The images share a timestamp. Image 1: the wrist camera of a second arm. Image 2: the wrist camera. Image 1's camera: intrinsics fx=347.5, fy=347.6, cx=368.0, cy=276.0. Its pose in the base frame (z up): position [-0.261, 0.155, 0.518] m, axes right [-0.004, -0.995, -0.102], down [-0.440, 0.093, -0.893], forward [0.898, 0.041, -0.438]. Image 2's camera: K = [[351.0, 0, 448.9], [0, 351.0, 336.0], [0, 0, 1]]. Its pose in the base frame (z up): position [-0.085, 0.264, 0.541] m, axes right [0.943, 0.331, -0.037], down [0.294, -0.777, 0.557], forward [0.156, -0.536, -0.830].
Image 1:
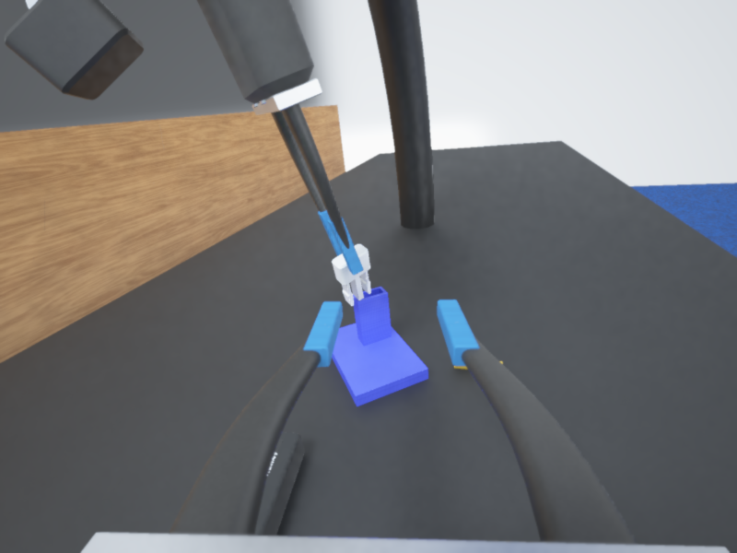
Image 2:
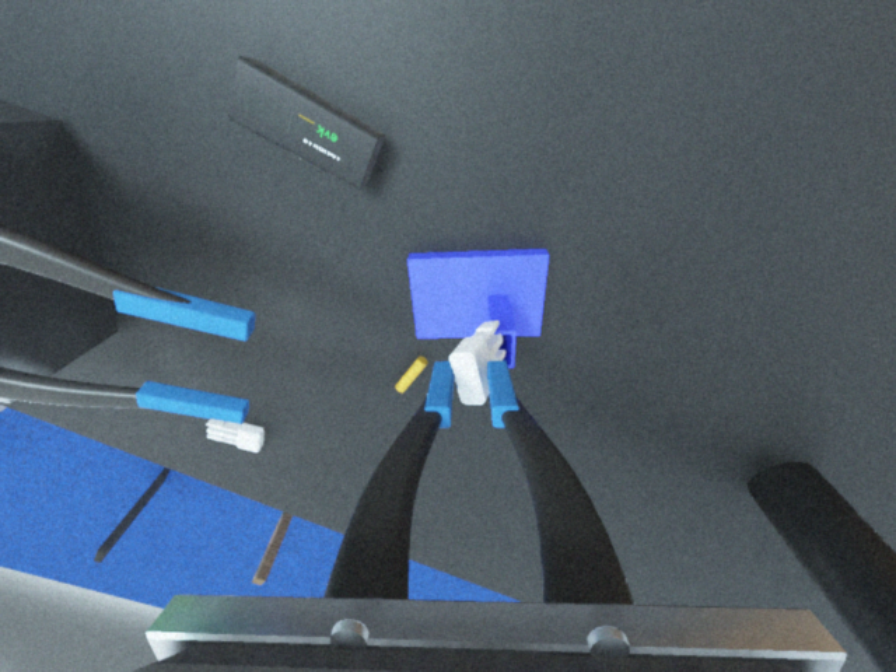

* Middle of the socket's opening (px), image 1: [369, 293]
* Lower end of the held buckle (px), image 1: [358, 296]
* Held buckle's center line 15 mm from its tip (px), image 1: [355, 283]
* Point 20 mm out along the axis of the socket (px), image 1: [367, 270]
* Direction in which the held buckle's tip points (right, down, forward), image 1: [0.11, 0.67, 0.74]
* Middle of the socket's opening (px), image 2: [503, 351]
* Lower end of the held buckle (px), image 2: [494, 337]
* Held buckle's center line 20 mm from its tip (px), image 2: [483, 355]
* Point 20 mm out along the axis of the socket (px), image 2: [507, 375]
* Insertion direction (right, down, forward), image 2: [0.04, -0.56, 0.83]
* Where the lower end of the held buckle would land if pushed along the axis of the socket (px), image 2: [494, 334]
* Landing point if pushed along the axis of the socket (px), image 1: [358, 300]
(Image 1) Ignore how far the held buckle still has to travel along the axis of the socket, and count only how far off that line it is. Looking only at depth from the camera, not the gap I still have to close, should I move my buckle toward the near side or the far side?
Toward the far side.
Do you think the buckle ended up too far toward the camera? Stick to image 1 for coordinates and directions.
Yes
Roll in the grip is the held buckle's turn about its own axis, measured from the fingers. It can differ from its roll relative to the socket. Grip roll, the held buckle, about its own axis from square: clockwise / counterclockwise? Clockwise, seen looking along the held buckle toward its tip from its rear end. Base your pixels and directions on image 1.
Counterclockwise
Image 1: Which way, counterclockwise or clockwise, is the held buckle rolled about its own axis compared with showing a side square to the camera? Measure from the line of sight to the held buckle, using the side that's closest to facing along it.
Counterclockwise
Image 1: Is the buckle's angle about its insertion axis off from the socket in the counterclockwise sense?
Yes.
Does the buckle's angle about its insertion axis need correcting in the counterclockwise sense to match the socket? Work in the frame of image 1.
No.
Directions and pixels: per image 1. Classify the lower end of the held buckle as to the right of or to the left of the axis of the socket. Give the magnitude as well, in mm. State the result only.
9 mm left
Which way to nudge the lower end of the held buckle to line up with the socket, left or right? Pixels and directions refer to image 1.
Right
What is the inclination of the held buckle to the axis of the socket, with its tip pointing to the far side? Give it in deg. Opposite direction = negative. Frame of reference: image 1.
21
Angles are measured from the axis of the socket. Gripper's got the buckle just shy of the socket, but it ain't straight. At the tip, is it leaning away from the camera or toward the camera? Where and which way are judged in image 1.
Away
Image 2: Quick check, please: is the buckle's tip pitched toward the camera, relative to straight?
No
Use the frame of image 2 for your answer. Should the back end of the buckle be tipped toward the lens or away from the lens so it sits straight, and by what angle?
Away from the lens, 12°
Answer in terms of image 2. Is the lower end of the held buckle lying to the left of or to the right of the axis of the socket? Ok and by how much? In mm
3 mm left
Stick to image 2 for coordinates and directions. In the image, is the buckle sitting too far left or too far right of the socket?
Left
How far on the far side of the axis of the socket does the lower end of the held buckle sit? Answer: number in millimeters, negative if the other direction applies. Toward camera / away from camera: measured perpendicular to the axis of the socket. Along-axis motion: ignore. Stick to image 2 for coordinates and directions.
-12
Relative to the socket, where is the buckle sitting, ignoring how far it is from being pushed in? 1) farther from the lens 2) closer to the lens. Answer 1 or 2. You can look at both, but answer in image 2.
2
